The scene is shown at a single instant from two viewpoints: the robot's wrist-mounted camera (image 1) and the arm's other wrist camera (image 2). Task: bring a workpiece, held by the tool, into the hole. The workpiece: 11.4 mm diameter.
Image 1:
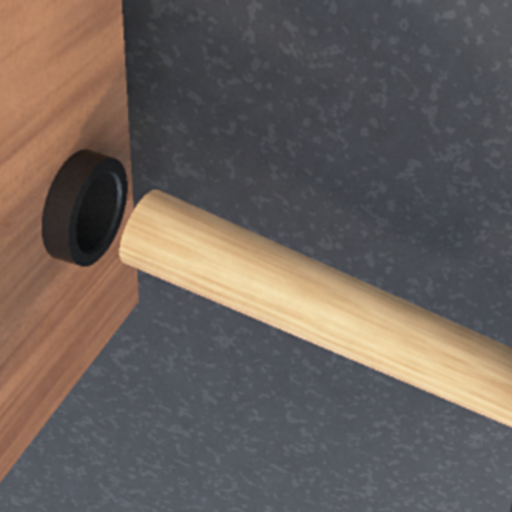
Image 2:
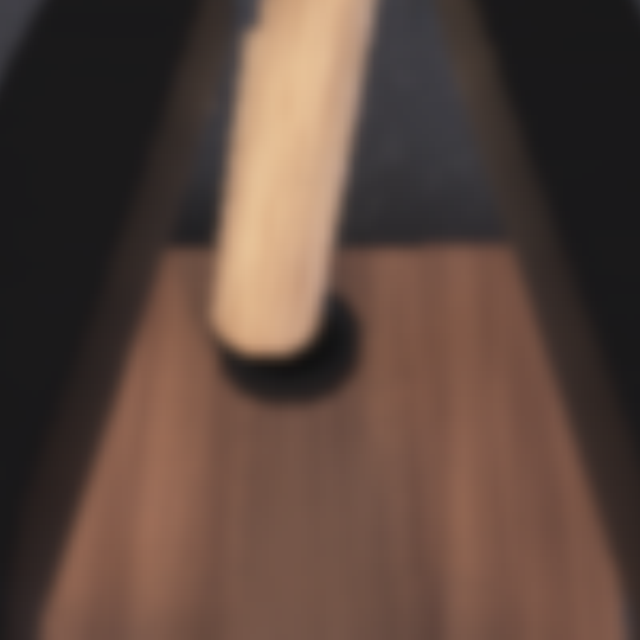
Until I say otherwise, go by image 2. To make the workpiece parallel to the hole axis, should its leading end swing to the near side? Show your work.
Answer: If it were straight, the workpiece would be seen about 39° from end-on
It's seen about 37° from end-on
Its back end leans 39 - 37 = 2° to the near side, so its leading end points to the far side
Final answer: yes

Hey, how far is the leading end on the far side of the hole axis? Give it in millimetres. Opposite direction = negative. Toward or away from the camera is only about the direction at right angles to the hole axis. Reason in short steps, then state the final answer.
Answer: Image 2: leading end at (264, 313), hole at (288, 334)
Image 1: leading end at (141, 226), hole at (99, 212)
Let g be the gap along the axis, d the offset away from image 2's camera, and s the offset to the right in image 2
s ≈ -2.6 mm
In image 2 it looks 2.5 mm out along the axis: 0.62 g + 0.78 d + 0.01 s = 2.5
In image 1 it looks 5.3 mm out along the axis: 0.93 g + 0.26 d + 0.27 s = 5.3
Solving: g = 7.1 mm, d = -2.4 mm
Final answer: -2.4

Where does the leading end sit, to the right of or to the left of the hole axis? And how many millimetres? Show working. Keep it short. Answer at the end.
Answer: Leading end at (264, 313), hole at (288, 334)
Gap along the axis ≈ 7.1 mm
Pushed straight in, it lands at (266, 351)
Its miss has a component of 23.2 px left
Scale that way ≈ 8.98 px/mm
Offset = 23.2 / 8.98 = 2.6 mm
Final answer: 2.6 mm left

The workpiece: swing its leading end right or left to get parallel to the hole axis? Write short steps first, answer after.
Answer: Leading end at (264, 313)
30 mm back along its center line: (291, 141)
If it were straight, that would be at (258, 131)
The difference has a component of 32.8 px right
At about 10.03 px/mm, that's 32.8 / 10.03 = 3.3 mm
Its back end leans asin(3.3 / 30) = 6° that way, so its leading end points left
Final answer: right
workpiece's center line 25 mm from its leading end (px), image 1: (311, 300)
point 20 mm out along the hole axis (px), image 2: (286, 222)
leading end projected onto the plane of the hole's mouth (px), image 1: (89, 209)
